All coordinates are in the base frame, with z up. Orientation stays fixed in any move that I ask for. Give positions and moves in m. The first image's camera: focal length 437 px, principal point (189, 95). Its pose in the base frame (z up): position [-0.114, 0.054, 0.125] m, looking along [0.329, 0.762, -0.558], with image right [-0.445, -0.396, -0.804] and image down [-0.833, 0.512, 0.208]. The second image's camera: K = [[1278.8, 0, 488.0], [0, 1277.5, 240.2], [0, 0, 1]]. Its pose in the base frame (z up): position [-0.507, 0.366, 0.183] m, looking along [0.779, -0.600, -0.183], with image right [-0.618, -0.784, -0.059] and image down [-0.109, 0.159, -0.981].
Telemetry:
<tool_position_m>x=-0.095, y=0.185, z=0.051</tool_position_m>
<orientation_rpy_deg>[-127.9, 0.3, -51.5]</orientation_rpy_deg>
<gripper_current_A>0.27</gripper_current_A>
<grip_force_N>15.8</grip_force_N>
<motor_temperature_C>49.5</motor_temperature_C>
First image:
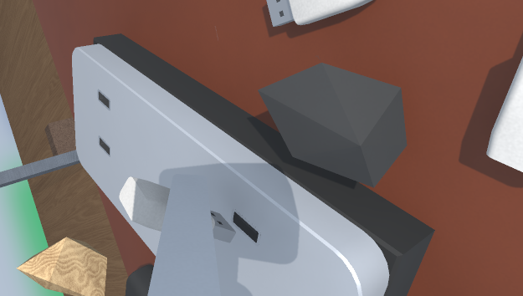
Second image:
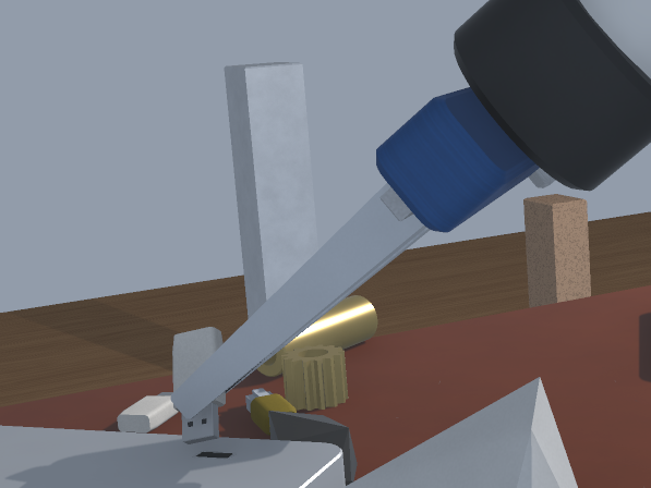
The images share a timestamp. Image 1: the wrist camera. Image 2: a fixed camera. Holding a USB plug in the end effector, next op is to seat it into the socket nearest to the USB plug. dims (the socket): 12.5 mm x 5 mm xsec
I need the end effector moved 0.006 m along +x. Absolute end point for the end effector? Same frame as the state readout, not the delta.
x=-0.089, y=0.185, z=0.051
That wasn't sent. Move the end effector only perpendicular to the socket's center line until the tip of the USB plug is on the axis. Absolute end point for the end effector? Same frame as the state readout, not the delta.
x=-0.098, y=0.182, z=0.051
